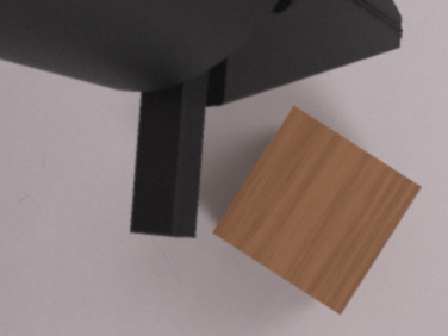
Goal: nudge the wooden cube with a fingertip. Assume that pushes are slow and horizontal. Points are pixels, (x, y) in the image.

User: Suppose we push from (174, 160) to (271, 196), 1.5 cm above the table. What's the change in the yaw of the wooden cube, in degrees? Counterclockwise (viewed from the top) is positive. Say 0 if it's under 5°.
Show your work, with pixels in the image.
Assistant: In the image, it goes mostly right.
The center of mass is at (310, 210).
The push's line passes through the center of mass.
Pushing right, through the center of mass, slides it with almost no turn.
Answer: 0
